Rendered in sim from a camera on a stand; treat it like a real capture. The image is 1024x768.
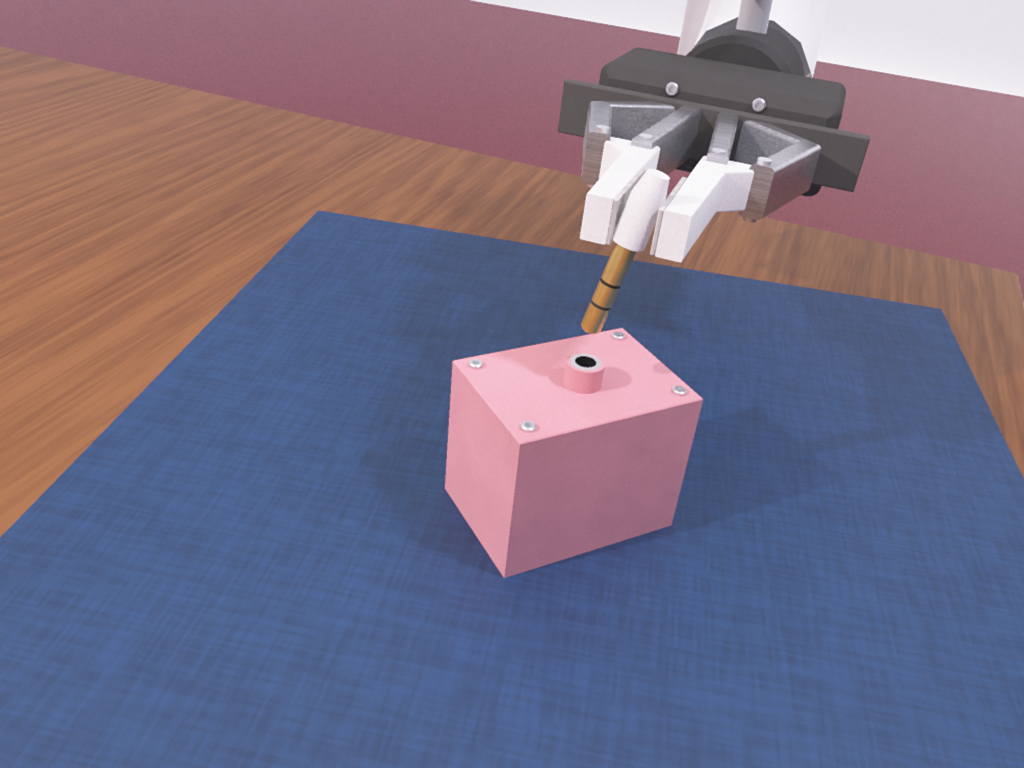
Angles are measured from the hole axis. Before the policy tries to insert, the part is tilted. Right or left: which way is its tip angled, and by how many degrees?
Left, 13 degrees
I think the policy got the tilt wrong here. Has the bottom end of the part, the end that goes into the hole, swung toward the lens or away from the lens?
toward
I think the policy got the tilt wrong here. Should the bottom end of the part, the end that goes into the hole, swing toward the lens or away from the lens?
away
